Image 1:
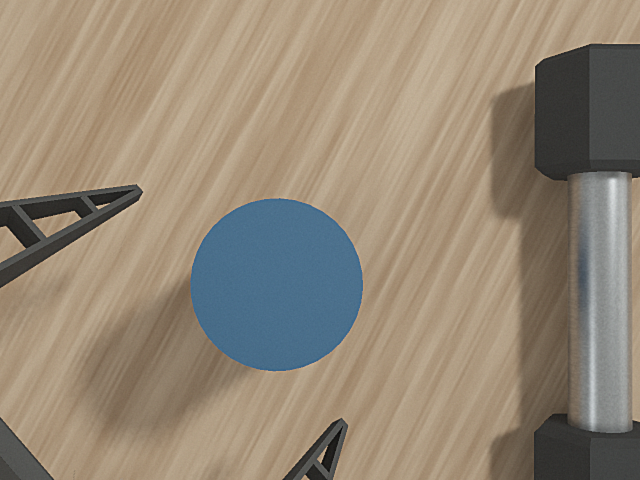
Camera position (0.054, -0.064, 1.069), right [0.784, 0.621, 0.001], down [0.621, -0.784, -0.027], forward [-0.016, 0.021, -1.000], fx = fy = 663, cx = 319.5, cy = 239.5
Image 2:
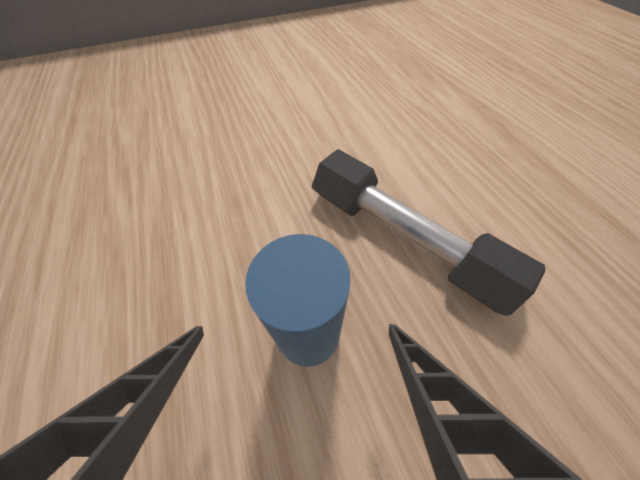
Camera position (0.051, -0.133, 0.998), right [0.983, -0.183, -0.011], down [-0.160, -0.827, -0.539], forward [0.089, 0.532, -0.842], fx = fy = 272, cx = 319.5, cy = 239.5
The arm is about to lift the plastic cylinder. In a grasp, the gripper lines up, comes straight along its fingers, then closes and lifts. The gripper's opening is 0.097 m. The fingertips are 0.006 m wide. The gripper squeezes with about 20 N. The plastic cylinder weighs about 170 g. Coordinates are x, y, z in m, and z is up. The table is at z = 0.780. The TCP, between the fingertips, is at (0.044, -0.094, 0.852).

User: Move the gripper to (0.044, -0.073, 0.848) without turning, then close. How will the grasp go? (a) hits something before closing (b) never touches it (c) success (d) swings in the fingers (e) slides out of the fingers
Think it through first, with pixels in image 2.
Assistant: Open fingertips: (208, 296) and (376, 295)
Their height above the table: 0.068 m
Way in: clear.
The fingers overlap it by 0.039 m from their tips.
Width at the pads: 0.048 m
Once gripped, the pads press on it head-on.
Weight: about 170 g
Center of mass: (304, 311)
The pads can hold that.
Answer: c

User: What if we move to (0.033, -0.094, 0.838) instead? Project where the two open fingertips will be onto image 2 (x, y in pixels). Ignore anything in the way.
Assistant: (192, 340) and (364, 339)

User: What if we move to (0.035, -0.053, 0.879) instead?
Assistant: (169, 242) and (357, 240)

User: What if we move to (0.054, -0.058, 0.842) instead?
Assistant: (228, 274) and (383, 273)

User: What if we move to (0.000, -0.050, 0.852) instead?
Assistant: (131, 271) and (294, 269)

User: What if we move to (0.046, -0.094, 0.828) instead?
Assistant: (221, 340) and (383, 339)

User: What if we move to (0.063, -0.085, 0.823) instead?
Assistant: (251, 323) and (403, 322)
